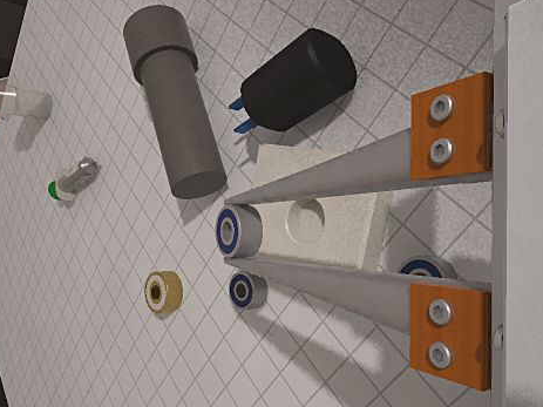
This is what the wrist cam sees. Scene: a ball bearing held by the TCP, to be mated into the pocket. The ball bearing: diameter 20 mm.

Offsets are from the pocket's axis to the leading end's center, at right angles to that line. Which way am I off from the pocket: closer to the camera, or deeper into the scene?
Closer to the camera.
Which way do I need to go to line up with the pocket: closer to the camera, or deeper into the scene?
Deeper into the scene.
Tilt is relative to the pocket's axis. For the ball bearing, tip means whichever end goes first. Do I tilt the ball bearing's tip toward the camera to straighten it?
No.
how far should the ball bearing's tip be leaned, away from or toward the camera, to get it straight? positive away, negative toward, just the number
+13.4°
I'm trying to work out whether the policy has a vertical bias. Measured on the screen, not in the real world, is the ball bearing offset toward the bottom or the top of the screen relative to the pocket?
Bottom
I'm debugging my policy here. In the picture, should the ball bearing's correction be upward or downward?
Upward
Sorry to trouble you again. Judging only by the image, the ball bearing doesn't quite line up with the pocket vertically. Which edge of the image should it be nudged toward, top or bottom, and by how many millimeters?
Top, 5.3 mm
